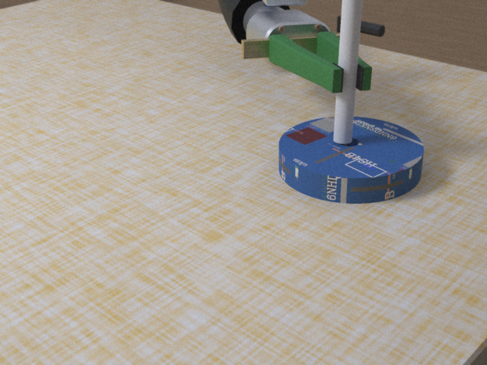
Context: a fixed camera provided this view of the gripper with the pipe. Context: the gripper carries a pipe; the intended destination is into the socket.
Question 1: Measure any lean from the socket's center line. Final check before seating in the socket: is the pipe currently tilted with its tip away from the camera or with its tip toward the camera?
It is tilted with its tip 4° toward the camera.
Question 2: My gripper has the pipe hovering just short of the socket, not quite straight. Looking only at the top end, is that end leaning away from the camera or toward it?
Away from the camera.
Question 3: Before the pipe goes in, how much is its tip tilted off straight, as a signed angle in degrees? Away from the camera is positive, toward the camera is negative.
-4°
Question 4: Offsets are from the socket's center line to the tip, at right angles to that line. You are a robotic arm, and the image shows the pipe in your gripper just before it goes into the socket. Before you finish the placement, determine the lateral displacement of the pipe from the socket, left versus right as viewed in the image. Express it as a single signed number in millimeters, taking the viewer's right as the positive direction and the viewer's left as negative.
-5.0 mm
